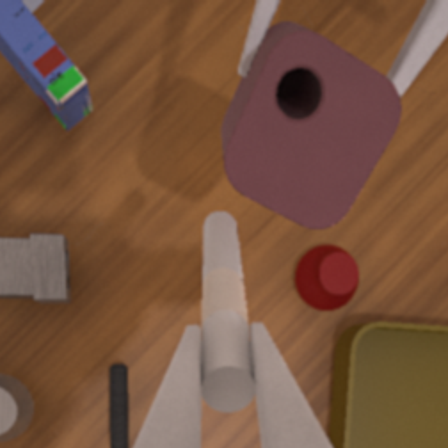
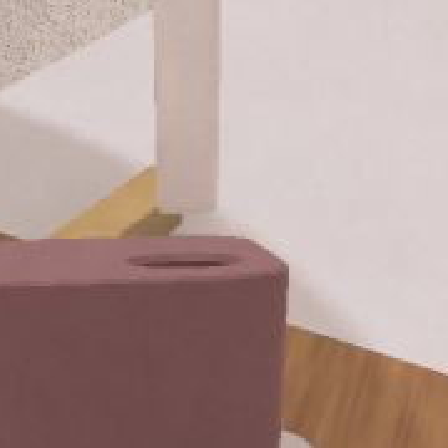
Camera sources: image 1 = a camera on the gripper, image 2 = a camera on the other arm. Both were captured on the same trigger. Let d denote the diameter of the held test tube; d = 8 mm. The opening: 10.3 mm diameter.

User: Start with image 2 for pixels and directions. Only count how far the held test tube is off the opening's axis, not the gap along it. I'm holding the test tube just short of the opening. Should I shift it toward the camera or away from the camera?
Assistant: I should shift it toward the camera.
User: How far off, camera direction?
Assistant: 34 mm too far from the camera.
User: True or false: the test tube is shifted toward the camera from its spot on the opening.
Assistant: False
